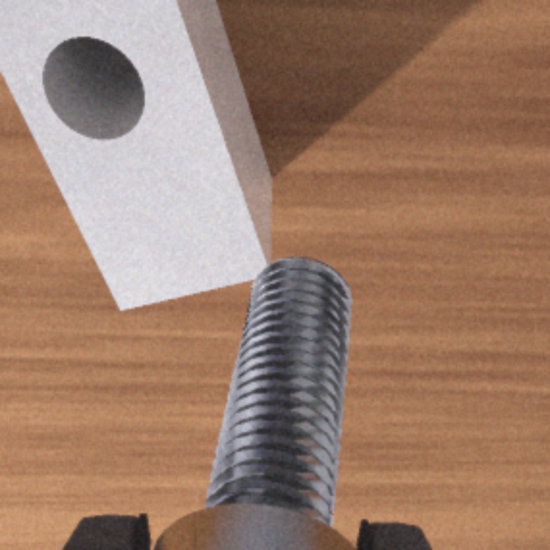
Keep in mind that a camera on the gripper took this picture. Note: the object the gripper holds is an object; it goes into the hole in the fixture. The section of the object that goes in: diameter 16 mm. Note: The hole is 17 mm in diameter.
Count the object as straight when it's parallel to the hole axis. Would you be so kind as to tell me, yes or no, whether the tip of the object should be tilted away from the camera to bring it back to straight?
Yes

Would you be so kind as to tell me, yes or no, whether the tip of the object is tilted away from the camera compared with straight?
No

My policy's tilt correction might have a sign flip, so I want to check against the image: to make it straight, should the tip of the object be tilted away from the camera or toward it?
The tip should be tilted away from the camera.

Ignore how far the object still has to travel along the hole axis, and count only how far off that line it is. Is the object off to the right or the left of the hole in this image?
The right

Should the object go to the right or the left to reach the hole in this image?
The left

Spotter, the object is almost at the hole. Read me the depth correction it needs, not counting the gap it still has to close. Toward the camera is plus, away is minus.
+5.2 mm

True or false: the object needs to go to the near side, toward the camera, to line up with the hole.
True

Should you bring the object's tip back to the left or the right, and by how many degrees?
The left, 5°

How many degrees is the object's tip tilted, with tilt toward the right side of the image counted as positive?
5°
